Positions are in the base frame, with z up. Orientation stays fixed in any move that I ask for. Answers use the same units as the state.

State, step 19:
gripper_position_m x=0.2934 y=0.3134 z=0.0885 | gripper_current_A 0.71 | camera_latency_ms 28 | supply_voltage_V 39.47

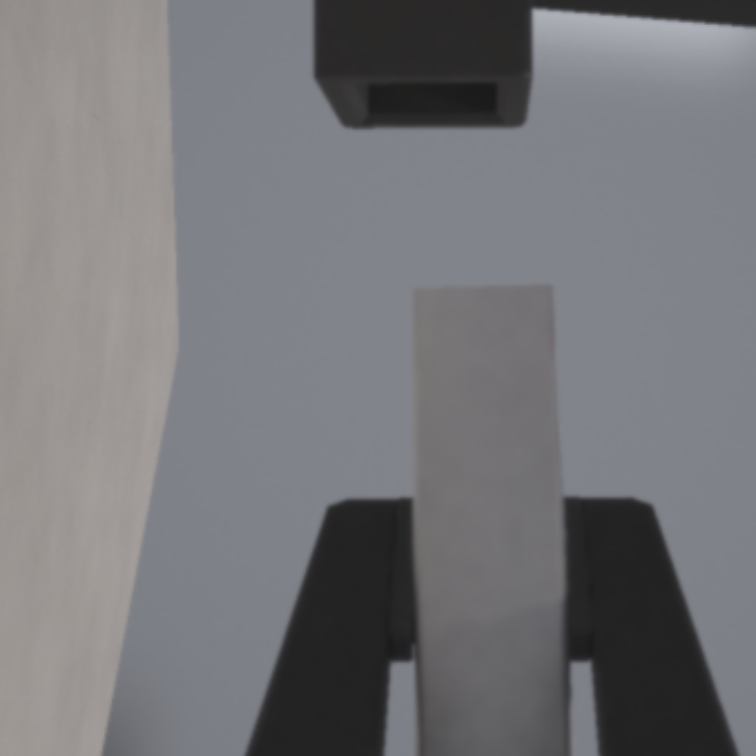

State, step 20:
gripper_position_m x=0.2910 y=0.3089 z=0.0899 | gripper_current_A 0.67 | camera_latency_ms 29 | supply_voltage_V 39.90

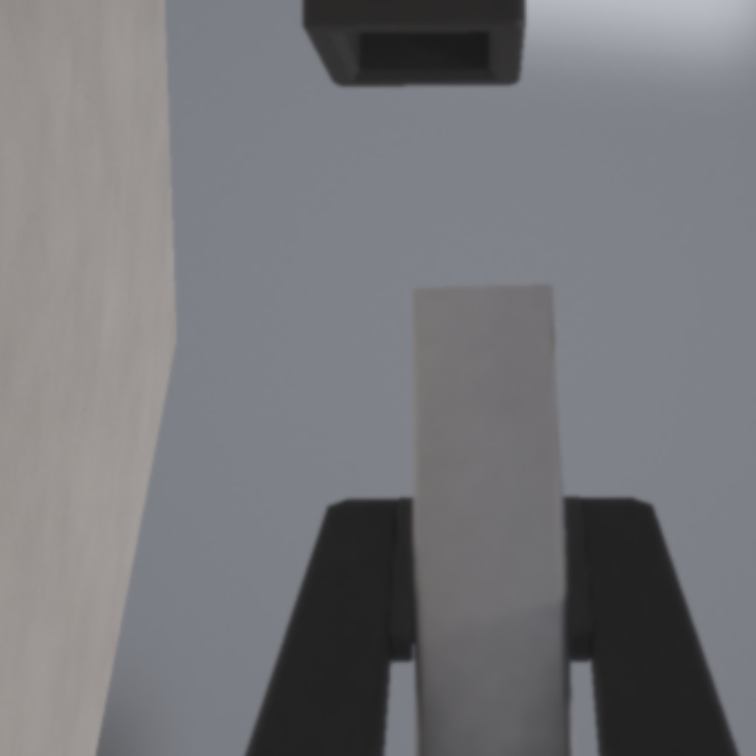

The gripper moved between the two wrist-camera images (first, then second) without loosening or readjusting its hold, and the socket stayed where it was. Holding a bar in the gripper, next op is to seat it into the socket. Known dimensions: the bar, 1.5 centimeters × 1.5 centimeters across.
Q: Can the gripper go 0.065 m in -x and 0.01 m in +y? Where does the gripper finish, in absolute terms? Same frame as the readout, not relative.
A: x=0.2260 y=0.3189 z=0.0899
